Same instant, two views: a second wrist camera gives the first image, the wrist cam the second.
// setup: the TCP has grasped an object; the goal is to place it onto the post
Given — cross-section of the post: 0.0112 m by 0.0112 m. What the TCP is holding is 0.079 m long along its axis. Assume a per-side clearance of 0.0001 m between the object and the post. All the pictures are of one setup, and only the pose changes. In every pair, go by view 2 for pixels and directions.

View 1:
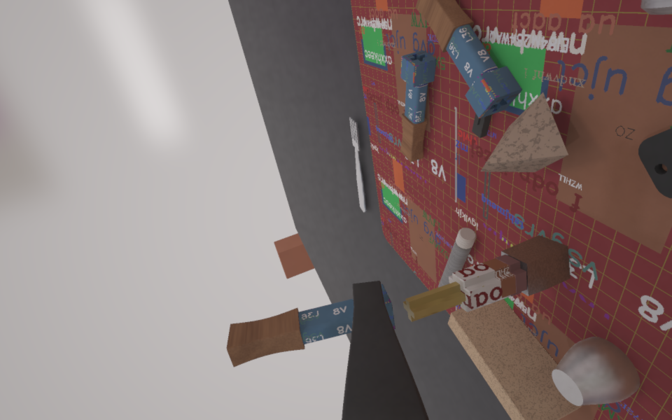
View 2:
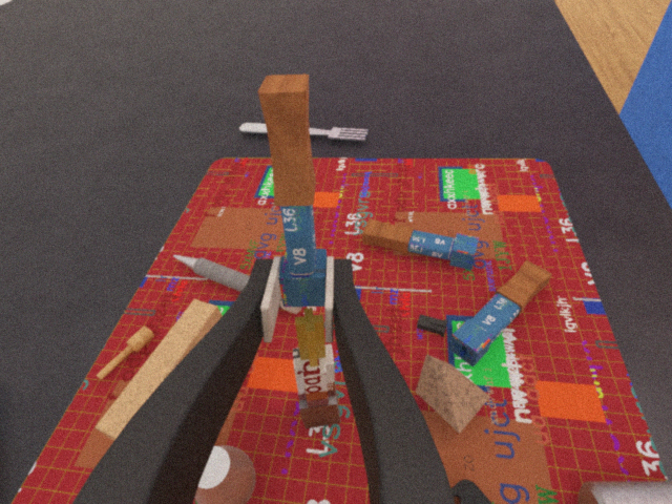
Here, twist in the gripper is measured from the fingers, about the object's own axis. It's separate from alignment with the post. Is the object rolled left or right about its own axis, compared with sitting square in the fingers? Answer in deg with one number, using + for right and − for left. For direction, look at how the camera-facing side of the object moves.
0
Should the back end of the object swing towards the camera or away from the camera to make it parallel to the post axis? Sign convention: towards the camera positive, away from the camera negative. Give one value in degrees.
9
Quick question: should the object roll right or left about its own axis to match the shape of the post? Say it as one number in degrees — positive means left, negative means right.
-7
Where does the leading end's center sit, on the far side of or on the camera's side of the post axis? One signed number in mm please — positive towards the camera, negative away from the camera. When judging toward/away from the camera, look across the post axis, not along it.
-8.7
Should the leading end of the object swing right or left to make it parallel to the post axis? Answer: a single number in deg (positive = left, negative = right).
0
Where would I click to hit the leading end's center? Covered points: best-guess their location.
[306, 291]

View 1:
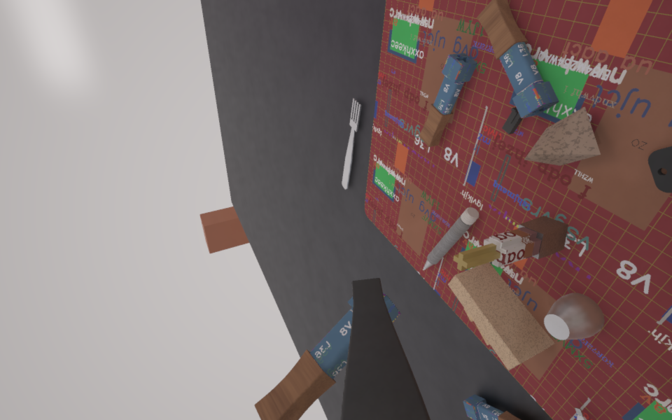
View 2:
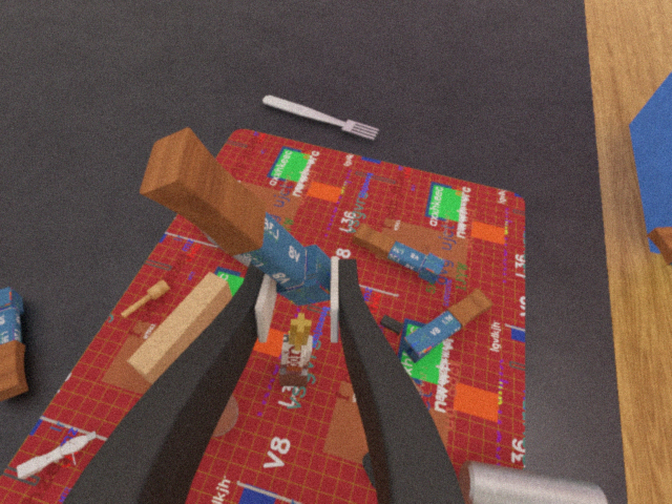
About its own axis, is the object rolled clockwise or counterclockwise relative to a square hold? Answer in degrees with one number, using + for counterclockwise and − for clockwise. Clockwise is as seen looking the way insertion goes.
0
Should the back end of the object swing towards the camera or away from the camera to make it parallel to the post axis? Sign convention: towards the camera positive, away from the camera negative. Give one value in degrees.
-10
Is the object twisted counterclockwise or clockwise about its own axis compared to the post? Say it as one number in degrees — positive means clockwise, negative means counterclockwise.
0
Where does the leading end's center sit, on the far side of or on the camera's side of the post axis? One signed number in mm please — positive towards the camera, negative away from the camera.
11.9
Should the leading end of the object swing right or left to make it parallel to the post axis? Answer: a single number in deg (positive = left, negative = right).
33
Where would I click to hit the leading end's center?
[315, 283]

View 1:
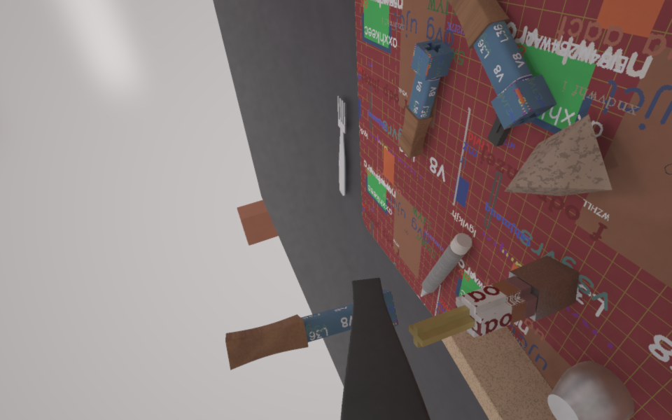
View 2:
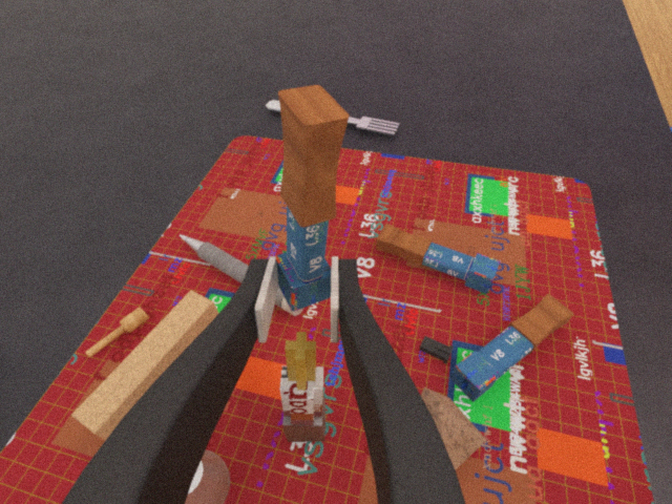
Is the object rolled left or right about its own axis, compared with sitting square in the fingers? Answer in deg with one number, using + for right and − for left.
28
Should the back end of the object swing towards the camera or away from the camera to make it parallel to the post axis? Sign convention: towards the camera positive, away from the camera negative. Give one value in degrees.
1
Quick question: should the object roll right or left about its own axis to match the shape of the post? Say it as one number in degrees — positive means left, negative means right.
28
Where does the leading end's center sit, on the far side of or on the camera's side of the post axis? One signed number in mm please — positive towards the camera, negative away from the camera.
-24.6
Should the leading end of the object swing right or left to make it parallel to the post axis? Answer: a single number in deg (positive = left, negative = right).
-3
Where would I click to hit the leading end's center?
[303, 288]

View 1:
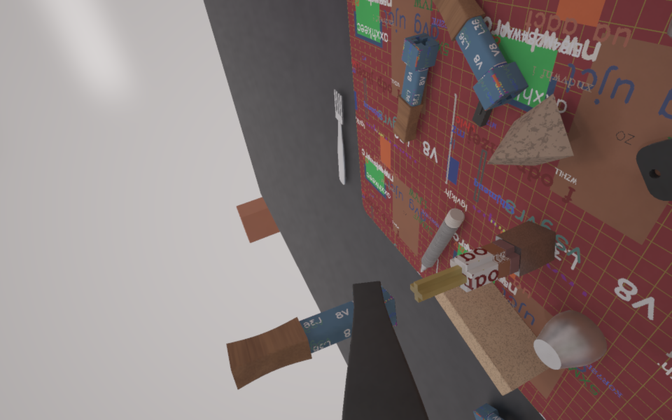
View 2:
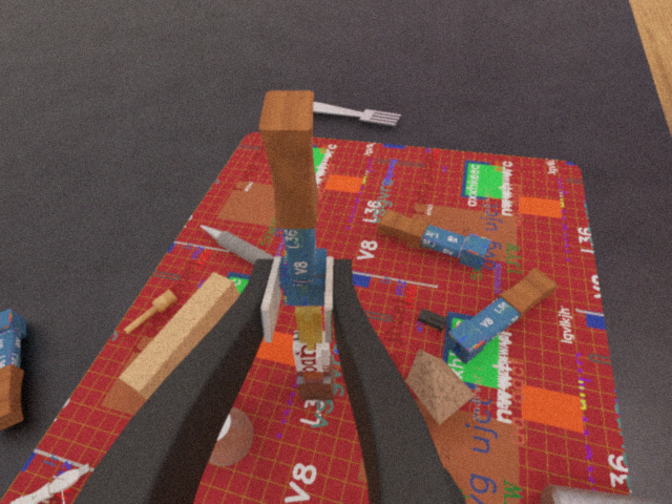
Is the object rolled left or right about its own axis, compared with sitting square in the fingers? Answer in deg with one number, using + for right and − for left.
0
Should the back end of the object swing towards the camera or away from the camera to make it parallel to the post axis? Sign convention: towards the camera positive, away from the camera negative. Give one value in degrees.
0
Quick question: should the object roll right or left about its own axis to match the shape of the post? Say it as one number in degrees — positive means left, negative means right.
0
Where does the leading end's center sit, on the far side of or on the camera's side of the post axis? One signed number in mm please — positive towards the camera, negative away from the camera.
0.0
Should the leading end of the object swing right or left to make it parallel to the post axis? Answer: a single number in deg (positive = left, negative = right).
0
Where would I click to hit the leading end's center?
[306, 288]
